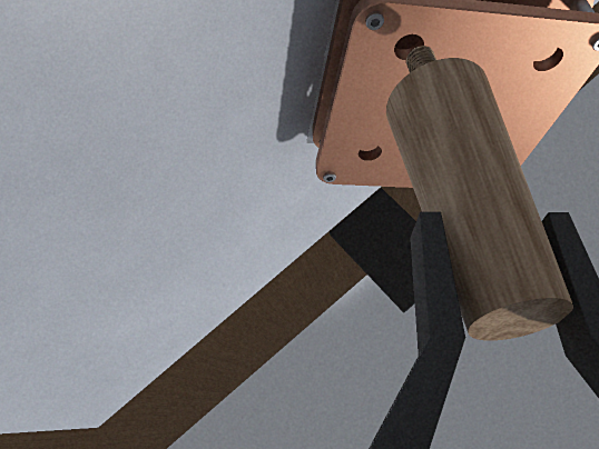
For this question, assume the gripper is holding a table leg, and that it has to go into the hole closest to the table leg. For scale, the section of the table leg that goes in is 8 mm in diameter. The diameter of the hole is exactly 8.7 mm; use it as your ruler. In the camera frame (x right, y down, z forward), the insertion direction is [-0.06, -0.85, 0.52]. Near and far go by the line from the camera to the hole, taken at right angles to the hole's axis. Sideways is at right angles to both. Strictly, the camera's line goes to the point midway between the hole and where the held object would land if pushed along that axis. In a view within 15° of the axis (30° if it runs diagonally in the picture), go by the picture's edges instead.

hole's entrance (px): (409, 47)
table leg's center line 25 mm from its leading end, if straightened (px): (438, 120)
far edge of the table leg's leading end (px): (422, 67)
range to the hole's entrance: 15.9 cm

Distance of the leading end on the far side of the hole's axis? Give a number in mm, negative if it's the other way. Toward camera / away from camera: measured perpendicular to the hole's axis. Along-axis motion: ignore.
-2

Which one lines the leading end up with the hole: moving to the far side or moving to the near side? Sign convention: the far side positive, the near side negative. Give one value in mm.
2
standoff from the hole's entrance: 8 mm
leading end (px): (419, 57)
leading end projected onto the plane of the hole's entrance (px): (414, 40)
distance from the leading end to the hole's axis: 3 mm
